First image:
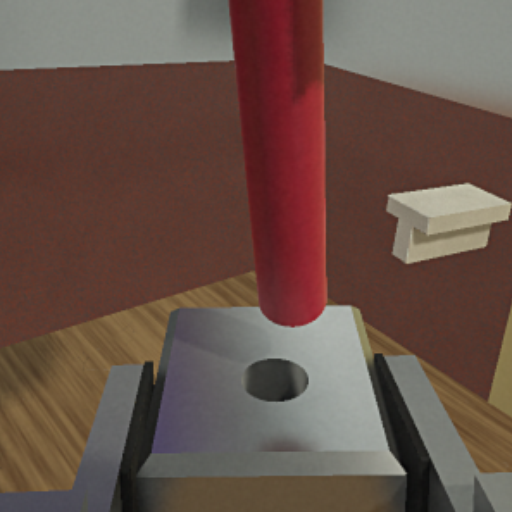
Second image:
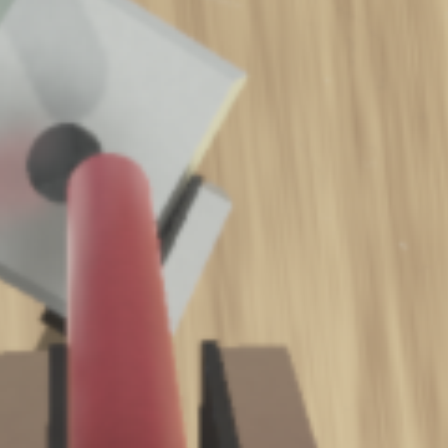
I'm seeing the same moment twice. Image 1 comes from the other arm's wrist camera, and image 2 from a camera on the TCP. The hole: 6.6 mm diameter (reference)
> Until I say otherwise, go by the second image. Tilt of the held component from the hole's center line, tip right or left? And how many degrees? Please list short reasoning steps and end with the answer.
Tip at (109, 192)
30 mm back along its center line: (125, 413)
If it were straight, that would be at (244, 280)
The difference has a component of 110.5 px left
At about 16.99 px/mm, that's 110.5 / 16.99 = 6.5 mm
Its rear end leans asin(6.5 / 30) = 13° that way, so its tip points right
=> right, 13 deg
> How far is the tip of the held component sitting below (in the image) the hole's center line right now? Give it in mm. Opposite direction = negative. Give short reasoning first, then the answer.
Tip at (109, 192), hole at (65, 163)
Gap along the axis ≈ 8.9 mm
Pushed straight in, it lands at (81, 174)
Its miss has a component of 11.9 px down in the image
Scale that way ≈ 12.26 px/mm
Offset = 11.9 / 12.26 = 1.0 mm
=> 1.0
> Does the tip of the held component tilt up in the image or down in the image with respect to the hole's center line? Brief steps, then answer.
Tip at (109, 192)
30 mm back along its center line: (125, 413)
If it were straight, that would be at (244, 280)
The difference has a component of 131.8 px down in the image
At about 18.15 px/mm, that's 131.8 / 18.15 = 7.3 mm
Its rear end leans asin(7.3 / 30) = 14° that way, so its tip points up in the image
=> up
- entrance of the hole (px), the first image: (275, 379)
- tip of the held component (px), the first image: (292, 299)
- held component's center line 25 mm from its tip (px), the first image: (279, 67)
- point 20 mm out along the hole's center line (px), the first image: (273, 188)
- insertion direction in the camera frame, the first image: [0.02, 0.96, 0.28]
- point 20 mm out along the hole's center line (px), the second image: (130, 205)
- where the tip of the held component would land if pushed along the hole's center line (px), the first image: (292, 379)
